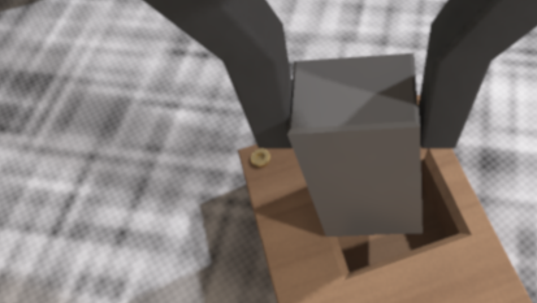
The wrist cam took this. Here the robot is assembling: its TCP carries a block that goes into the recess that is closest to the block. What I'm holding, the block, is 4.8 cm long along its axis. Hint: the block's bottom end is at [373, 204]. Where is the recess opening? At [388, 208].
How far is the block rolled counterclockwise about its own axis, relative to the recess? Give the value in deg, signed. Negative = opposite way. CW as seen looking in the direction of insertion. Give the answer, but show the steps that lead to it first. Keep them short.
Across its tip, its midline runs from [330, 206] to [417, 202]
Matched to the recess, that would run from [332, 219] to [413, 189]
So it's rolled about 19° clockwise
So: -19
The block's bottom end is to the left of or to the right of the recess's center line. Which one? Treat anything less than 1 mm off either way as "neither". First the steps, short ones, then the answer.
Tip at [373, 204], recess at [388, 208]
Gap along the axis ≈ 1.0 mm
Pushed straight in, it lands at [373, 206]
Its miss has a component of 15.2 px left
Scale that way ≈ 3.95 px/mm
Offset = 15.2 / 3.95 = 3.8 mm
So: left
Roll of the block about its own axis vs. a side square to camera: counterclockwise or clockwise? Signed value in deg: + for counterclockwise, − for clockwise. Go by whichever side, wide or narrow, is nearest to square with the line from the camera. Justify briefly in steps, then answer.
Across its tip, its midline runs from [330, 206] to [417, 202]
Square to the camera, that would run from [331, 212] to [416, 196]
So it's rolled about 8° clockwise
So: -8
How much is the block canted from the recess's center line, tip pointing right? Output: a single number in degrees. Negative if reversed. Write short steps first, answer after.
Tip at [373, 204]
30 mm back along its center line: [362, 141]
If it were straight, that would be at [372, 142]
The difference has a component of 10.6 px left
At about 4.78 px/mm, that's 10.6 / 4.78 = 2.2 mm
Its tail end leans asin(2.2 / 30) = 4° that way, so its tip points right
So: 4
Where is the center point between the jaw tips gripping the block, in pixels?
[356, 128]
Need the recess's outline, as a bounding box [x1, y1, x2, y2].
[320, 154, 461, 269]
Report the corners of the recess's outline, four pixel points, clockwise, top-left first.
[320, 188], [424, 154], [461, 230], [348, 269]
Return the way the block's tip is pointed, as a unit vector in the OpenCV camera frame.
[0.10, 0.58, 0.81]
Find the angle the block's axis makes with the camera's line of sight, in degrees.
26 degrees
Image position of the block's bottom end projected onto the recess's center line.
[388, 207]
